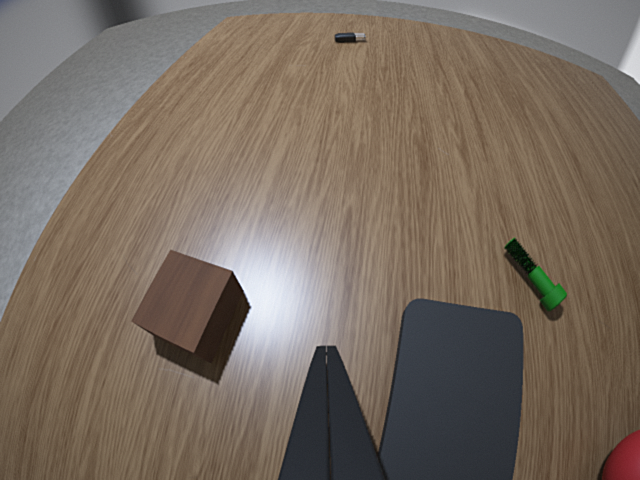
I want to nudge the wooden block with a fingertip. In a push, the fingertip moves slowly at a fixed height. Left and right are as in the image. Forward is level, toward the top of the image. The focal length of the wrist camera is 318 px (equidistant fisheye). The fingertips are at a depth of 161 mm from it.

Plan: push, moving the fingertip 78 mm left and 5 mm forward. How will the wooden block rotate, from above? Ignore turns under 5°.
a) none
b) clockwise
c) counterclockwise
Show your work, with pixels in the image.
The push goes from (326, 350) to (189, 338).
In the image, it goes mostly left.
The center of mass is at (188, 305).
The push's line passes below the center of mass.
Pushing left, below the center of mass, turns it clockwise.
Answer: b
